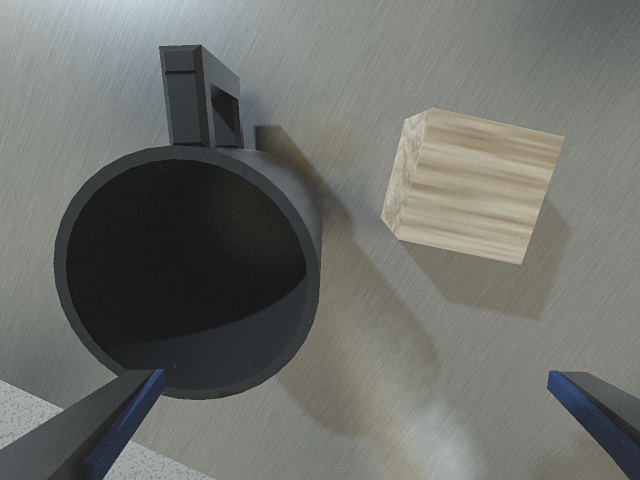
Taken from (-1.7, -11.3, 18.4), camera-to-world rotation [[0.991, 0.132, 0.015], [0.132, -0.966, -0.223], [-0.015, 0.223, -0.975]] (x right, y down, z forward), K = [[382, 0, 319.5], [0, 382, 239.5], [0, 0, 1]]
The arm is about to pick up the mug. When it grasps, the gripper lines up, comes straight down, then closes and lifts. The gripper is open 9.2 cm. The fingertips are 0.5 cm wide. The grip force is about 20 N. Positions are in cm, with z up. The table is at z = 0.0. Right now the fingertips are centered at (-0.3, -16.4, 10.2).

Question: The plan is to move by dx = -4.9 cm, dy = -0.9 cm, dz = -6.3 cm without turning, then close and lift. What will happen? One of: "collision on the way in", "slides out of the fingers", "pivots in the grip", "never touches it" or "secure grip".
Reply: secure grip

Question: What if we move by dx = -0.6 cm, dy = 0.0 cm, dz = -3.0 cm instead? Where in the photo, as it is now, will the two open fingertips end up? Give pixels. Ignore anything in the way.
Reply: (186, 321) and (474, 321)

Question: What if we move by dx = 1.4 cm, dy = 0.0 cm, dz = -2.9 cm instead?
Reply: (246, 331) and (538, 331)

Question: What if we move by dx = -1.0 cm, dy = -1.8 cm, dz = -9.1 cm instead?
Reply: (220, 299) and (410, 299)
